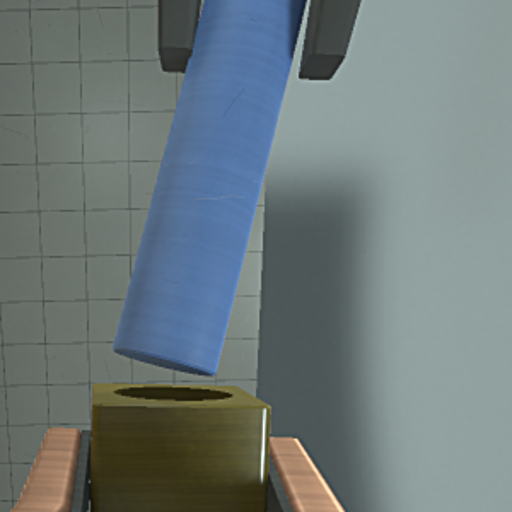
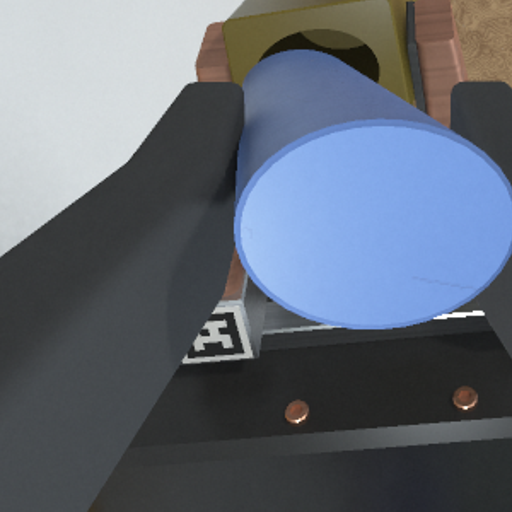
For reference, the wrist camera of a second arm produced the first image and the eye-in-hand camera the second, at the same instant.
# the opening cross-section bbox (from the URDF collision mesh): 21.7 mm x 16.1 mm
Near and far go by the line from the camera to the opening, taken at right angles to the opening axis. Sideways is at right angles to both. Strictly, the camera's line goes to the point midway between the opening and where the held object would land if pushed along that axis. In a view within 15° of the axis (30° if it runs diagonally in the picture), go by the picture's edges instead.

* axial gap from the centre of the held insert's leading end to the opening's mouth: 5 mm
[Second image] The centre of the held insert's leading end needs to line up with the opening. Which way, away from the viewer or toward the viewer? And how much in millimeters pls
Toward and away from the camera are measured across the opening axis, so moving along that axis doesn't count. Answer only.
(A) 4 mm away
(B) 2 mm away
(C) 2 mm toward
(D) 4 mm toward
C
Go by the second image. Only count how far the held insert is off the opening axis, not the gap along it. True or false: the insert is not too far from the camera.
False
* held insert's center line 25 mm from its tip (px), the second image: (310, 108)
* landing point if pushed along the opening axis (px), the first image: (161, 393)
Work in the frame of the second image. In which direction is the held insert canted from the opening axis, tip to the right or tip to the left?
left
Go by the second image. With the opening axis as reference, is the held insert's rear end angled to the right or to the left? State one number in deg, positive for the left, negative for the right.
-5
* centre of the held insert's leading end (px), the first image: (162, 363)
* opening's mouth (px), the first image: (172, 393)
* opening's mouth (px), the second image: (316, 75)
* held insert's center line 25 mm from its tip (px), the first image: (195, 233)
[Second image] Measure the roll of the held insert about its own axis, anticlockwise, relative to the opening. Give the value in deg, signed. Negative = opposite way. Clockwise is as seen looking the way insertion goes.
-10
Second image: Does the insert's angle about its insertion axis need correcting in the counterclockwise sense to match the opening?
Yes.
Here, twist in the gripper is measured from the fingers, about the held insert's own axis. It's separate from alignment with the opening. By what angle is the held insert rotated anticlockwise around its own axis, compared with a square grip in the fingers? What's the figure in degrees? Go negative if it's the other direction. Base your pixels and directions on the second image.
0
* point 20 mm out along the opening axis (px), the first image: (176, 282)
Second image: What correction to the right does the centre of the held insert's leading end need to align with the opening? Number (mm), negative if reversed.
1
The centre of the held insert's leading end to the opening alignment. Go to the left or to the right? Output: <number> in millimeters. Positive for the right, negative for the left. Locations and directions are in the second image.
1
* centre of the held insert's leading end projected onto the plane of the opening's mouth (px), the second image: (305, 80)
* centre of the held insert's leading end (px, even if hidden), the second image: (300, 91)
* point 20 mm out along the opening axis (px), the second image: (298, 116)
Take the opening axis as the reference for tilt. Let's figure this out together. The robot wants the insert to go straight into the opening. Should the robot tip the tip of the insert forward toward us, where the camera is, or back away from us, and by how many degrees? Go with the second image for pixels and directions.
Forward toward us, 17 degrees.
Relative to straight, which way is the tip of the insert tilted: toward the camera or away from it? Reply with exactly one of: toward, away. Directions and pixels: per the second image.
away
